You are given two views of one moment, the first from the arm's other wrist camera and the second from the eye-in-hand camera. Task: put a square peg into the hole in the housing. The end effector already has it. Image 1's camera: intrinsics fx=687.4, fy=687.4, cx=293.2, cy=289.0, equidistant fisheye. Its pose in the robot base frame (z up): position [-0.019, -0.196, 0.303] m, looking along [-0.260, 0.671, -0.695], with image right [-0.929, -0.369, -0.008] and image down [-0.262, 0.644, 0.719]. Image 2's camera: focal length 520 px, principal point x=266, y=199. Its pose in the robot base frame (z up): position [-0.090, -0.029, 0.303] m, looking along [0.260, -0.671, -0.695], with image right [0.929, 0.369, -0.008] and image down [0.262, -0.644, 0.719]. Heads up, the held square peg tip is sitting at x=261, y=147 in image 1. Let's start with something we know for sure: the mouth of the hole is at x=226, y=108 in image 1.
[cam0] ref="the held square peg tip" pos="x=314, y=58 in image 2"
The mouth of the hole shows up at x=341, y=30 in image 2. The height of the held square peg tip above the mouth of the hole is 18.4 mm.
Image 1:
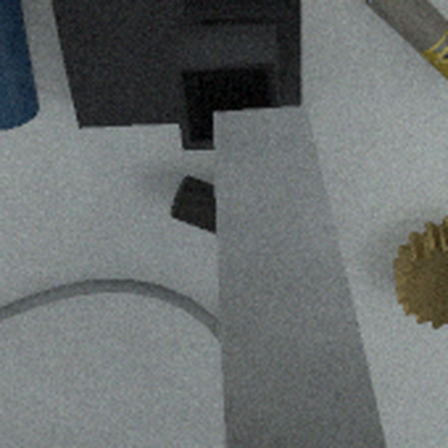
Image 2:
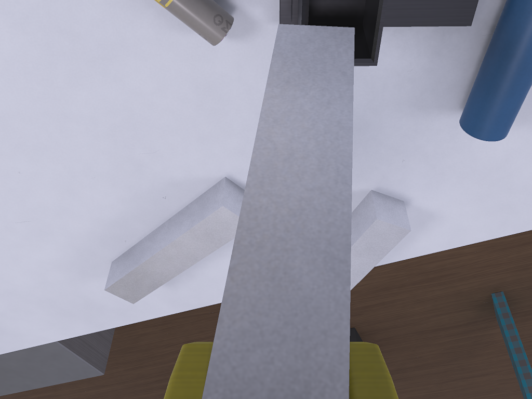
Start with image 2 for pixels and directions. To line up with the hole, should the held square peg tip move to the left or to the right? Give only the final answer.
Right
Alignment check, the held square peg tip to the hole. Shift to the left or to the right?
Right
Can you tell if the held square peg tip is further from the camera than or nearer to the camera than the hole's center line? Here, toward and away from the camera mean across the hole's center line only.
Nearer
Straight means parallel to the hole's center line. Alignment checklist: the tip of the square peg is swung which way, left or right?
right
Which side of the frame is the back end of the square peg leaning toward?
Left
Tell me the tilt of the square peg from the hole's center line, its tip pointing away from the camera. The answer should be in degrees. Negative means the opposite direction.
-1
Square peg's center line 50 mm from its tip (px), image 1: x=279, y=286
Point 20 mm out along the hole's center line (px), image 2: x=348, y=62
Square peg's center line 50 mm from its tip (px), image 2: x=302, y=174
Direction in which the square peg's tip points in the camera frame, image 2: [0.12, -0.74, 0.66]
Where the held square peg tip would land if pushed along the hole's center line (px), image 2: x=311, y=29
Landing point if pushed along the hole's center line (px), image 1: x=264, y=109
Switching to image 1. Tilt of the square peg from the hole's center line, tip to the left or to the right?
Left
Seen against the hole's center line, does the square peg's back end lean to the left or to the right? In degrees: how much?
Right, 6 degrees
